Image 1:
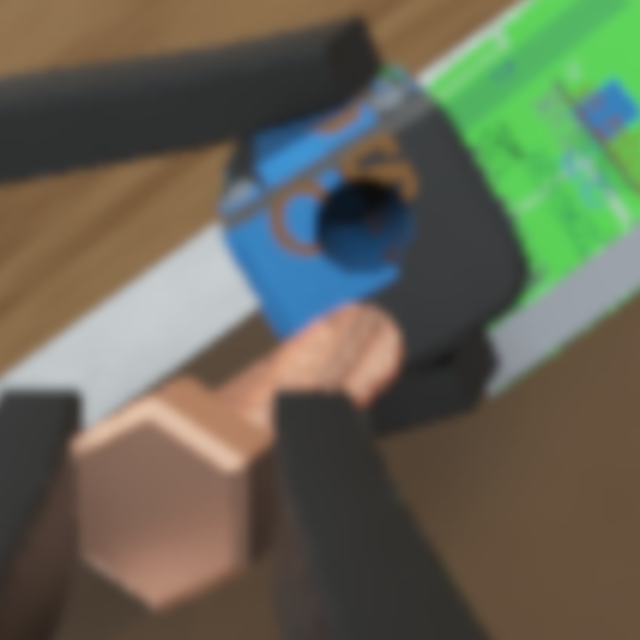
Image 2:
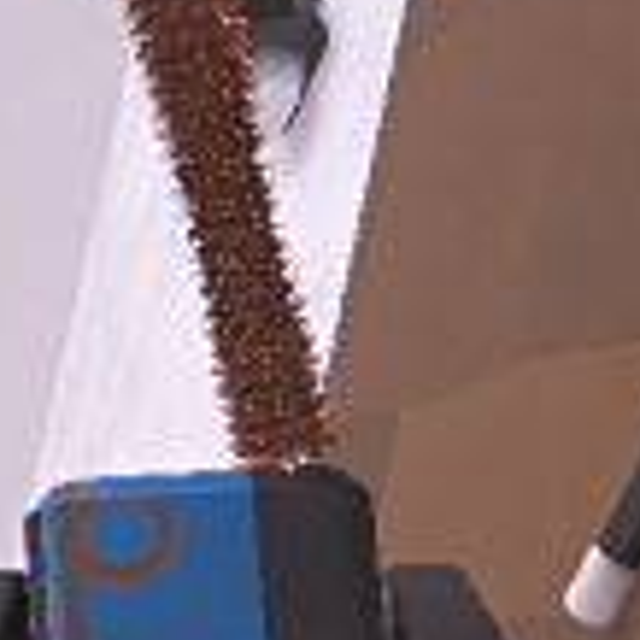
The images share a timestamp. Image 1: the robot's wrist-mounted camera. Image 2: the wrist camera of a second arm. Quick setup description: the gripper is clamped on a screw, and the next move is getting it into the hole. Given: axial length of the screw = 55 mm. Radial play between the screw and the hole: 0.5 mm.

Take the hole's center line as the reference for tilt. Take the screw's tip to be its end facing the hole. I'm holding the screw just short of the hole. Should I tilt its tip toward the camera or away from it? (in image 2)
Toward the camera.
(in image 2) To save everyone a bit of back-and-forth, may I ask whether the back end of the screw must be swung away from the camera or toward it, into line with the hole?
Away
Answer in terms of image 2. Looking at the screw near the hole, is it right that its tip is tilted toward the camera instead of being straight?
No
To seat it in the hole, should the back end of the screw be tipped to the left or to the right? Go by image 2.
right
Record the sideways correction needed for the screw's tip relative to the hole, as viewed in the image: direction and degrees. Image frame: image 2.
Left, 9°
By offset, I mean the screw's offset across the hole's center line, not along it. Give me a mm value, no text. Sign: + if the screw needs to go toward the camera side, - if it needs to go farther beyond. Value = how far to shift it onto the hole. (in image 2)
-5.6
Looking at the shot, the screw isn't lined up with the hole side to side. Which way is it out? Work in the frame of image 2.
Right
